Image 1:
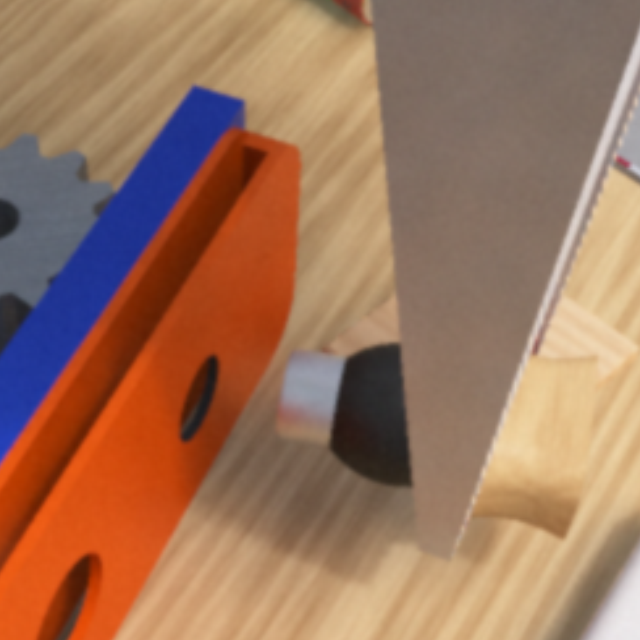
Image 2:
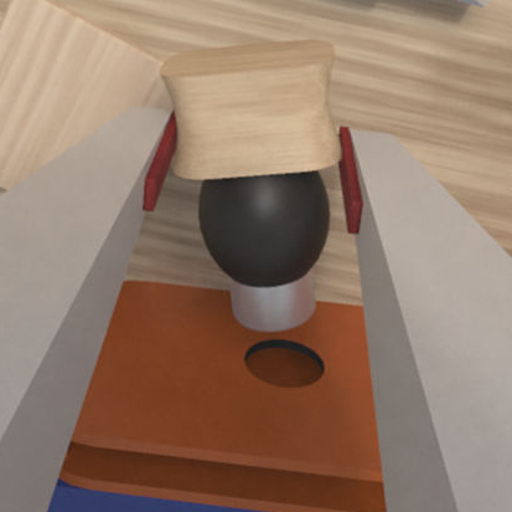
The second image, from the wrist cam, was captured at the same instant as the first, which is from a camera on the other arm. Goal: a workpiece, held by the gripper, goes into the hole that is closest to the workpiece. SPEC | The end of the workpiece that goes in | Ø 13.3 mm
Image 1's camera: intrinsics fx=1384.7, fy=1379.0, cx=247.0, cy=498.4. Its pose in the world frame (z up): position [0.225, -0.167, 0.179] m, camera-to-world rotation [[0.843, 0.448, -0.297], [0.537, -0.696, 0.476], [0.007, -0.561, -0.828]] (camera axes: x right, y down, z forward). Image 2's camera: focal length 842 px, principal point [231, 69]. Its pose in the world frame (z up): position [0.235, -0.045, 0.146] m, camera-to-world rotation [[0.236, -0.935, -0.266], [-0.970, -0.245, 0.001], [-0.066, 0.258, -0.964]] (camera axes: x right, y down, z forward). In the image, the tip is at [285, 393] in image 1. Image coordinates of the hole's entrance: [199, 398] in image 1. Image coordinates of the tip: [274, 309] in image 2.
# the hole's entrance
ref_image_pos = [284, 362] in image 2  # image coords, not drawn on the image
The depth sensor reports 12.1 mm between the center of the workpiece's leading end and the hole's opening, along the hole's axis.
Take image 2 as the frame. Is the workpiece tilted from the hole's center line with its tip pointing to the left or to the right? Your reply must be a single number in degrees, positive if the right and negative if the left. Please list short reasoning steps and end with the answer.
Tip at [274, 309]
30 mm back along its center line: [255, 131]
If it were straight, that would be at [295, 132]
The difference has a component of 39.5 px to the left
At about 6.64 px/mm, that's 39.5 / 6.64 = 5.9 mm
Its rear end leans asin(5.9 / 30) = 11° that way, so its tip points to the right
So: +11
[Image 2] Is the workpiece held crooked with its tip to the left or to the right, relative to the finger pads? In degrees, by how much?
Right, 11 deg
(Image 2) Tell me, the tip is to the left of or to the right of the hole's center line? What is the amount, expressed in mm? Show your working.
Tip at [274, 309], hole at [284, 362]
Gap along the axis ≈ 12.1 mm
Pushed straight in, it lands at [267, 375]
Its miss has a component of 15.7 px to the left
Scale that way ≈ 6.05 px/mm
Offset = 15.7 / 6.05 = 2.6 mm
So: Left, 2.6 mm
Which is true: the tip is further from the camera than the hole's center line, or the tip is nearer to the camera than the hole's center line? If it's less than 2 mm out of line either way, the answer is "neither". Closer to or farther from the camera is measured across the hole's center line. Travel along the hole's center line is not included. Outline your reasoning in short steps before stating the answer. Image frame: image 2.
Image 2: tip at [274, 309], hole at [284, 362]
Image 1: tip at [285, 393], hole at [199, 398]
Let g be the gap along the axis, d the offset away from image 2's camera, and s the offset to the right in image 2
s ≈ -2.6 mm
In image 2 it looks 7.6 mm out along the axis: 0.83 g + 0.56 d + 0.01 s = 7.6
In image 1 it looks -4.7 mm across the axis (down is positive): 0.62 d + 0.78 s = -4.7
Solving: g = 12.1 mm, d = -4.3 mm
So: Nearer
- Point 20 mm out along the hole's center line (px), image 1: [327, 444]
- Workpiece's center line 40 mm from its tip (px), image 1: [568, 445]
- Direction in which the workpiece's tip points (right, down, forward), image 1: [-0.98, -0.19, 0.11]
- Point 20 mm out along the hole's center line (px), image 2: [297, 254]
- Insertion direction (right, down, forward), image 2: [-0.09, 0.96, 0.26]
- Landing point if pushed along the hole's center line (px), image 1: [207, 366]
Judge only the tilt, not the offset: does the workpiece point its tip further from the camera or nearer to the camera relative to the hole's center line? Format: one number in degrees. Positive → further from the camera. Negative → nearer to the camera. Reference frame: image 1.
-7
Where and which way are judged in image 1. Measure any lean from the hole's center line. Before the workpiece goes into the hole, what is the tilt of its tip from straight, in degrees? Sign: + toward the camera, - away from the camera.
+7°
